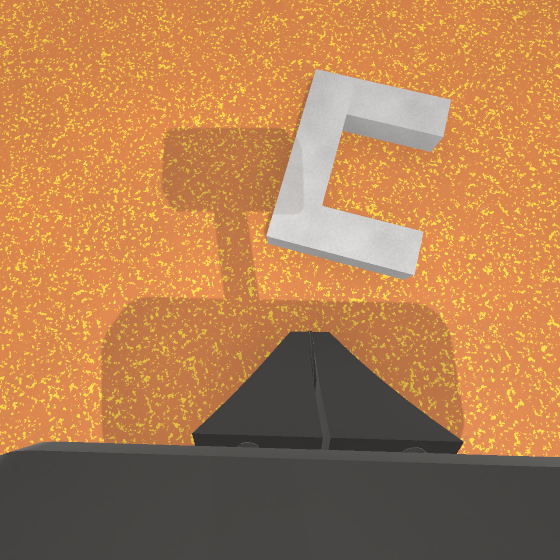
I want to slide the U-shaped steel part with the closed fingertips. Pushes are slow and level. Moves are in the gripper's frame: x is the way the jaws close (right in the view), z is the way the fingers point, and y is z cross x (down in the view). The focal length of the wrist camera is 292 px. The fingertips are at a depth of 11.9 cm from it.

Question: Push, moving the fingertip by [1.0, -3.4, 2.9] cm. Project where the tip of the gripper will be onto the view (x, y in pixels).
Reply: [332, 232]

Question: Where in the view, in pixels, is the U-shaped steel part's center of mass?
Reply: [346, 169]

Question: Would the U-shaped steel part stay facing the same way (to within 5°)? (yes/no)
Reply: yes
